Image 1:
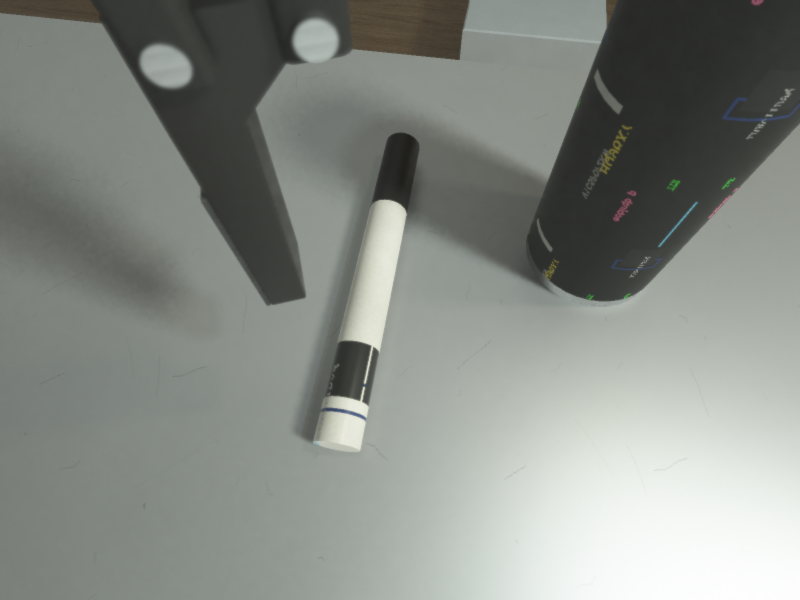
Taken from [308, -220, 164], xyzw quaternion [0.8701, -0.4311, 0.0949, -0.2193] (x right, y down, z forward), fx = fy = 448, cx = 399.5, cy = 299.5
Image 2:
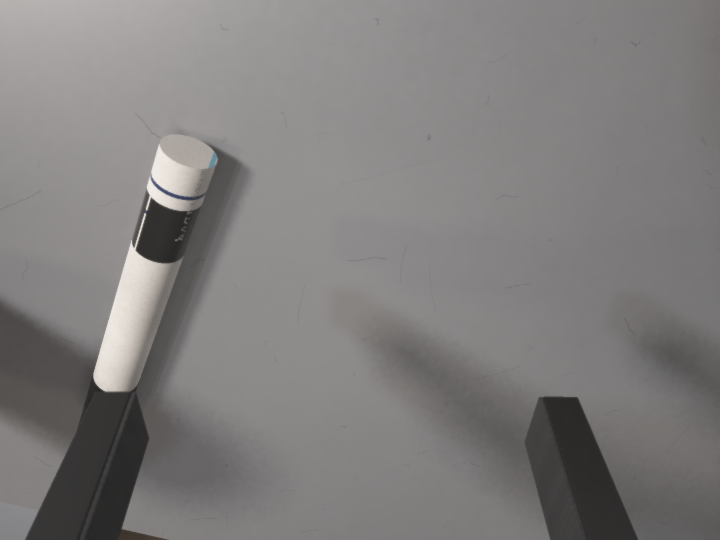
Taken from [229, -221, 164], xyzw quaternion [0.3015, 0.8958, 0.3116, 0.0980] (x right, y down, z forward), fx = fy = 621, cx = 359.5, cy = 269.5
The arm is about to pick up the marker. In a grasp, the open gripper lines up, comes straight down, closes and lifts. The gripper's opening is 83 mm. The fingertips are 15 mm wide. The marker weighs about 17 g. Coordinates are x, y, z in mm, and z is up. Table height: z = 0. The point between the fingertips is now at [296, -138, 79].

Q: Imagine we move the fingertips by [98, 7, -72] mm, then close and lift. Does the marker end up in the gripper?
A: Yes.

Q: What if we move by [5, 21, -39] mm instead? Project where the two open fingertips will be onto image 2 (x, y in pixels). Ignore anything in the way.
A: [225, 349] and [518, 353]

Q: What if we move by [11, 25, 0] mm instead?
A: [191, 486] and [535, 489]

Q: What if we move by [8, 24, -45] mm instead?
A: [227, 345] and [508, 349]
